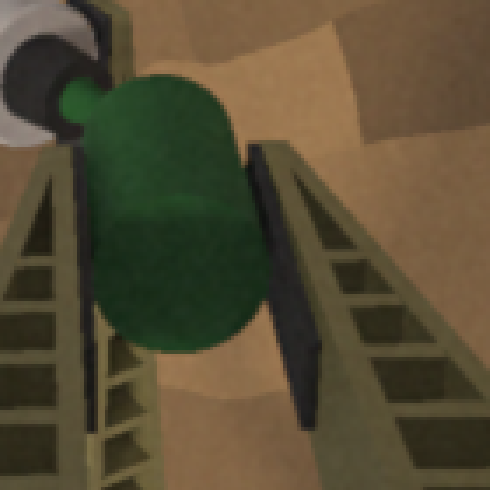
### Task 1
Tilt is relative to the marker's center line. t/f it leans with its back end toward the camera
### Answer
true
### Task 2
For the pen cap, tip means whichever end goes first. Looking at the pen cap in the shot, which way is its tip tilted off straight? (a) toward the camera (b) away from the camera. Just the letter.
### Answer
b
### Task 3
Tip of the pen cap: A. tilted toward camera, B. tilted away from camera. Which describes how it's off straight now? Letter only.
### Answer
B
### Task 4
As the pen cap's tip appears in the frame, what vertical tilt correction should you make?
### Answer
Tip tilted down
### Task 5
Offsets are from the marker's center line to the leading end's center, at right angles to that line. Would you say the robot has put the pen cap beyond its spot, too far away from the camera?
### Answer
No
